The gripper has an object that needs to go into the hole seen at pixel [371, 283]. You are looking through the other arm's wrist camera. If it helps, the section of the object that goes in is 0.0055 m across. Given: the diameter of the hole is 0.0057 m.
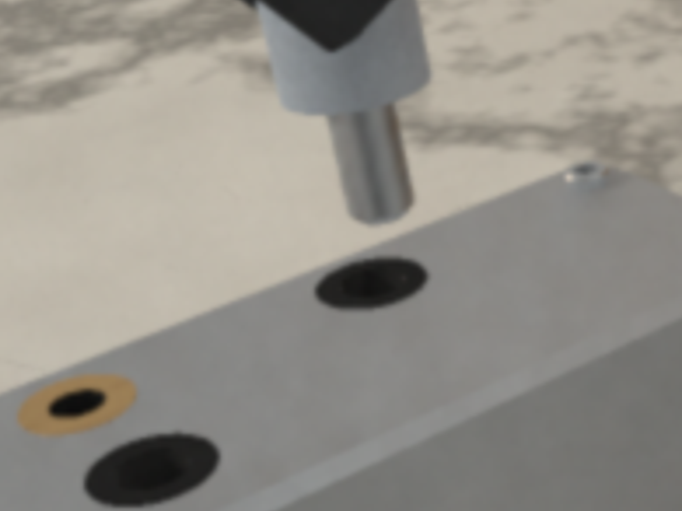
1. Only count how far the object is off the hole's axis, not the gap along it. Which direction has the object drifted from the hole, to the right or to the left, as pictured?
It has drifted to the right.
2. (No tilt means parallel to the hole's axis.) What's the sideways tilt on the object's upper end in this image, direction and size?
Left, 2°
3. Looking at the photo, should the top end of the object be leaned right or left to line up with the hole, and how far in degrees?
Right, 2°
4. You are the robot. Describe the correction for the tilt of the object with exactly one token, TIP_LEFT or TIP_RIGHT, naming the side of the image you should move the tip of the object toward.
TIP_LEFT
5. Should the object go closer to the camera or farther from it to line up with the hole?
Farther
